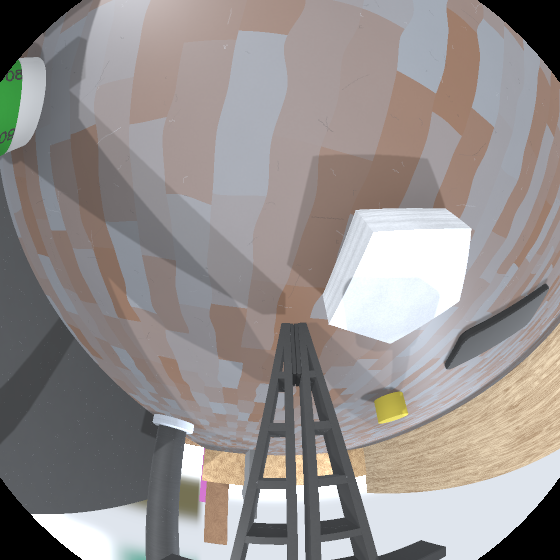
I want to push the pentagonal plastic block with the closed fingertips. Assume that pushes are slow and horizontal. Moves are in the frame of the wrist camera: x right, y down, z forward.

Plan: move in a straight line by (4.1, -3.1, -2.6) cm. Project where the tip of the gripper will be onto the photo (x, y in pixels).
(397, 267)

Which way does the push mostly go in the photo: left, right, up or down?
right

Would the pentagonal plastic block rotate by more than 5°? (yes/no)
yes

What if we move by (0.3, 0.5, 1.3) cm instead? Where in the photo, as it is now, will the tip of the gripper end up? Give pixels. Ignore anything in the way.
(297, 335)
